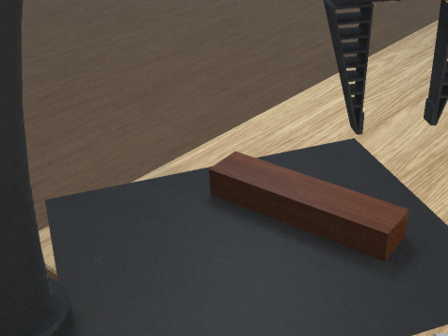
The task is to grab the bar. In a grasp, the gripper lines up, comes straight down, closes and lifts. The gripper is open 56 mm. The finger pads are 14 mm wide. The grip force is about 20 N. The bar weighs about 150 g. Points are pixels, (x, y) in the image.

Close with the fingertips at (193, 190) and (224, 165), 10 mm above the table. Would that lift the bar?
No.
